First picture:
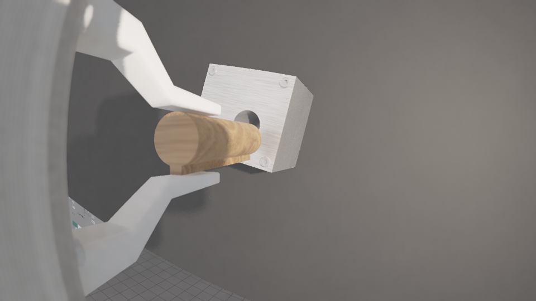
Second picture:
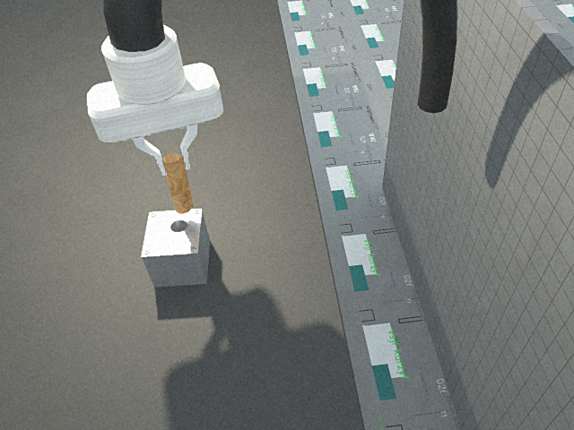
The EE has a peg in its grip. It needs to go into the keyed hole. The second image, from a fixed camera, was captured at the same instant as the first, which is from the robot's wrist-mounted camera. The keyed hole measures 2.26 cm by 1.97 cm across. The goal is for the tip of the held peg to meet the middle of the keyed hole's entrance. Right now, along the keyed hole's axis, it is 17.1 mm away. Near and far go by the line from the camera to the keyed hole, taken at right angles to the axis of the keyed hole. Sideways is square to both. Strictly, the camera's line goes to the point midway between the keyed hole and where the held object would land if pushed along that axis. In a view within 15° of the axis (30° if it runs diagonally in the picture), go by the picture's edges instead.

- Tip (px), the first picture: (246, 139)
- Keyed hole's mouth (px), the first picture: (246, 124)
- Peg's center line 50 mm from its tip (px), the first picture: (205, 139)
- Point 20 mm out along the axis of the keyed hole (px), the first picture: (231, 121)
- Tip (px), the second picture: (183, 208)
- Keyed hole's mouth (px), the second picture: (178, 226)
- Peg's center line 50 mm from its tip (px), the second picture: (175, 174)
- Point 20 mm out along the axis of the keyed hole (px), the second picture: (175, 214)
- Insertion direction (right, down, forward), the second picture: [0.05, 0.67, 0.74]
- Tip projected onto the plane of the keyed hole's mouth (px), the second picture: (186, 218)
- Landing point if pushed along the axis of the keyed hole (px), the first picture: (257, 140)
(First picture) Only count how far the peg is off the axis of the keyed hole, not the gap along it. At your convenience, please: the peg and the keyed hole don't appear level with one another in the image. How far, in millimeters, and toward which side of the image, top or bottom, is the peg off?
Toward the bottom, 8.7 mm
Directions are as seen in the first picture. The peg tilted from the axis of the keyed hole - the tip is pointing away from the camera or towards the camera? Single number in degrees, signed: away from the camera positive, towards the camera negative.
6.0
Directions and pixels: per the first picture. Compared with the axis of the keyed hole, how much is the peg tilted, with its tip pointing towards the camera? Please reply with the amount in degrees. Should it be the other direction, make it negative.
-6.0
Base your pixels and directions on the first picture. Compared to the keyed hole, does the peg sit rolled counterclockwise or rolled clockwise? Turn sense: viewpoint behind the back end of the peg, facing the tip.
Counterclockwise
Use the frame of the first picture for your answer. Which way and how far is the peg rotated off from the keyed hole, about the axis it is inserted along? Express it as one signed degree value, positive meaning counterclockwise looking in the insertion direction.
+14.6°
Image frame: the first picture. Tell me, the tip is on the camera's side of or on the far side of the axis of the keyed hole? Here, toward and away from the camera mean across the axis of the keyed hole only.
Camera's side
